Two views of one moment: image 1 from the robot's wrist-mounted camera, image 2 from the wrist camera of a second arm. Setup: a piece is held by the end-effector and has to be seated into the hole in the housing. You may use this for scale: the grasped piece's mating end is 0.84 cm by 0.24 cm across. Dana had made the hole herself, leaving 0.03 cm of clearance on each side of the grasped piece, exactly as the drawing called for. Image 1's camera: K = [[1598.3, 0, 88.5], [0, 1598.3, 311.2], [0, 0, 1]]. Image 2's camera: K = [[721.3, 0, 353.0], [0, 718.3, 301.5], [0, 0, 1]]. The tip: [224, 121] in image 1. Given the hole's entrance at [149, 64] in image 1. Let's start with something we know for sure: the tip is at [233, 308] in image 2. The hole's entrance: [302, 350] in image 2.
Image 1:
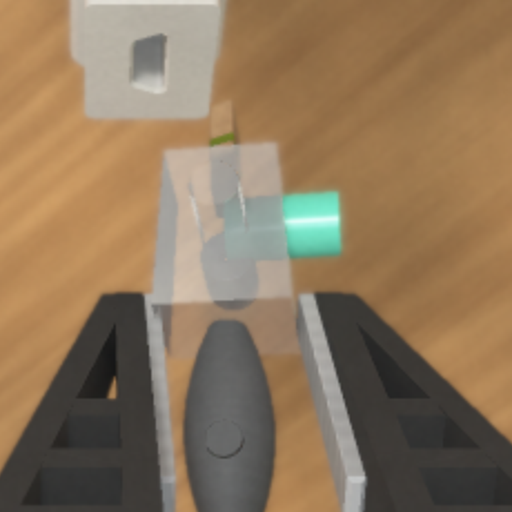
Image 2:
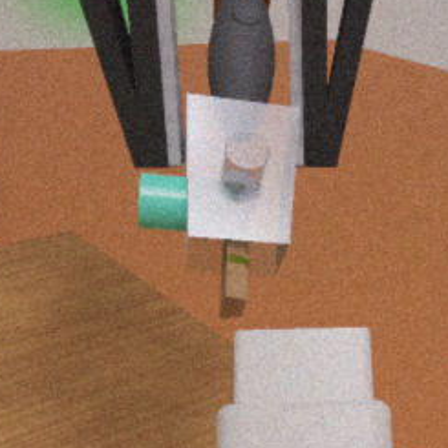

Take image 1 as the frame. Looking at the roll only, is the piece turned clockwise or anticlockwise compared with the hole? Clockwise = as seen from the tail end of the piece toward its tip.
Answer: anticlockwise
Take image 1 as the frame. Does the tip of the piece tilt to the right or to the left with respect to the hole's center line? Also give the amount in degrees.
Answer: right, 1.5°
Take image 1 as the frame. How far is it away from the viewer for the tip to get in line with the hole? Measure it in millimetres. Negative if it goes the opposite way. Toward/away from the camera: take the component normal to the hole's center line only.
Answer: -3
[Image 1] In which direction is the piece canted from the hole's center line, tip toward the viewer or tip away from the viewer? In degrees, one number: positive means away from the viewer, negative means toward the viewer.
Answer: -2.7
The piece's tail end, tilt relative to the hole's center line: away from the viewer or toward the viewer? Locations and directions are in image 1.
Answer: away
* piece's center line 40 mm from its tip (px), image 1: [230, 510]
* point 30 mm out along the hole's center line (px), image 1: [155, 334]
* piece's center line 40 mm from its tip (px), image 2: [243, 13]
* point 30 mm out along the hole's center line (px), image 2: [296, 101]
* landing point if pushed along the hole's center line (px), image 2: [233, 356]
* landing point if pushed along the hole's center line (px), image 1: [222, 77]
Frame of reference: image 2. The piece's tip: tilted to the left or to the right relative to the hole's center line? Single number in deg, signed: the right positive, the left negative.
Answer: -1.4
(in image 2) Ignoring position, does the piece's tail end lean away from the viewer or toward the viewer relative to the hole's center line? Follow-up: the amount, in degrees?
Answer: away, 2.7°
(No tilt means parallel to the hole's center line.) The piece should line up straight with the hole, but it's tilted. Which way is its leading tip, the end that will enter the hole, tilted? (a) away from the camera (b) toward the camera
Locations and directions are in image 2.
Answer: b
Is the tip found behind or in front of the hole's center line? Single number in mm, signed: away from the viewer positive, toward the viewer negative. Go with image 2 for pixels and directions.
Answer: 2
